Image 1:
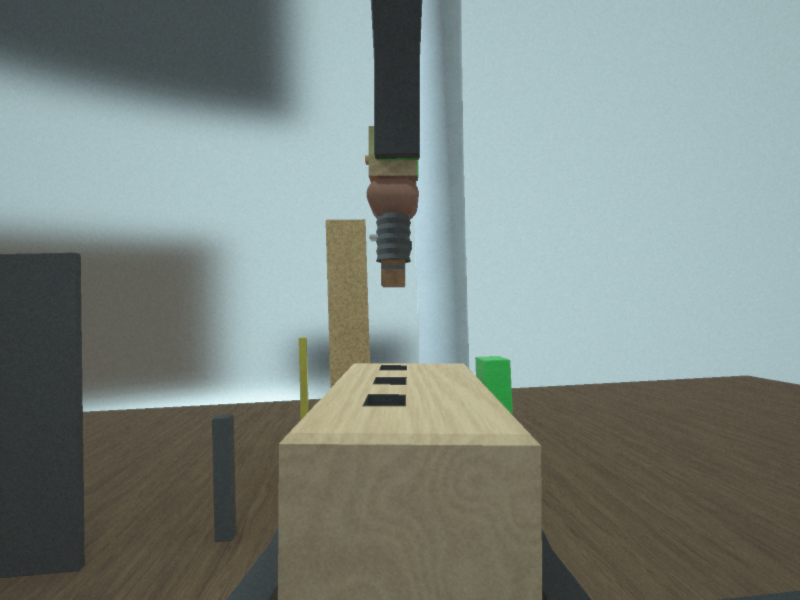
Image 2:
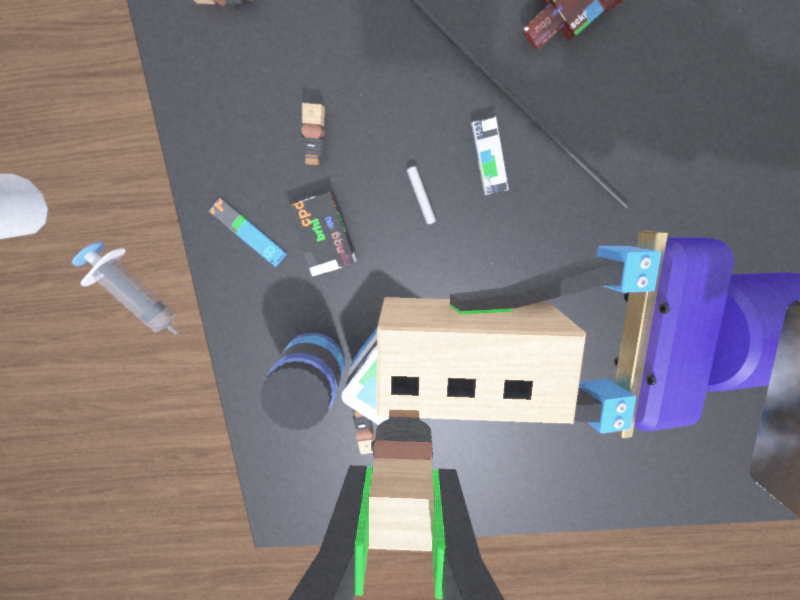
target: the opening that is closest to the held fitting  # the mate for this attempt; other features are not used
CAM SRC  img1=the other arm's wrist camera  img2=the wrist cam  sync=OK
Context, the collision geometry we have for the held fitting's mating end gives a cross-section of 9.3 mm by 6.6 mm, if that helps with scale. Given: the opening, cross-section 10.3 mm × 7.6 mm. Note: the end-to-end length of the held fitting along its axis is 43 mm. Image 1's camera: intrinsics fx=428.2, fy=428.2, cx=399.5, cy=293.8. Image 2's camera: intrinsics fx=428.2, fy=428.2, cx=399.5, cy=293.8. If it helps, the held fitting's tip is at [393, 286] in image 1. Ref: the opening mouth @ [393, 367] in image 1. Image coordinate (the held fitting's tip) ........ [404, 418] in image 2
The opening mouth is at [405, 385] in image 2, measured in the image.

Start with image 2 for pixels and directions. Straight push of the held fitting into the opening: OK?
Yes. It's lined up and straight, so slide it straight in.
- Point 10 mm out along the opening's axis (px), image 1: [393, 332]
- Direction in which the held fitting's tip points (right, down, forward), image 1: [0.00, 1.00, -0.02]
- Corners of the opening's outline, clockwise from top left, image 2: [391, 375], [419, 376], [419, 396], [390, 395]
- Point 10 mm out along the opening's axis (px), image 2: [404, 399]
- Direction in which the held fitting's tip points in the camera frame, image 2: [0.03, -0.24, 0.97]
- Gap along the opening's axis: 22.9 mm
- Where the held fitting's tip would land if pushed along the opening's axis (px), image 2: [405, 385]
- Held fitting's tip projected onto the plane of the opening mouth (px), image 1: [393, 367]
